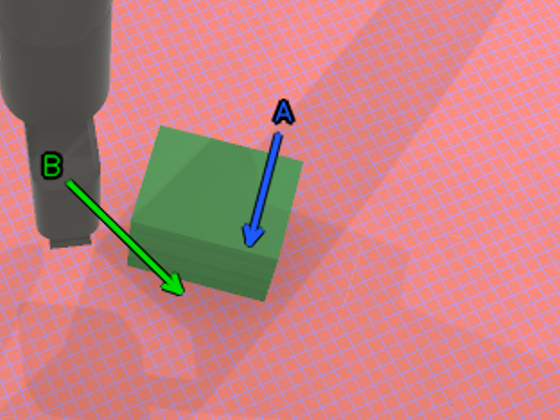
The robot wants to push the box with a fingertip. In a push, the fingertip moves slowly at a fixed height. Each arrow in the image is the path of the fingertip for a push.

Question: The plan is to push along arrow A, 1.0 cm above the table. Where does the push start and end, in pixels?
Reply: From (278, 135) to (249, 242)

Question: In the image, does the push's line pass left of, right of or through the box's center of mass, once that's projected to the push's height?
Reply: Right of it

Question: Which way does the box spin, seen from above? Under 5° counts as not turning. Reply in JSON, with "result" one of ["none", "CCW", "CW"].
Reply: {"result": "CW"}
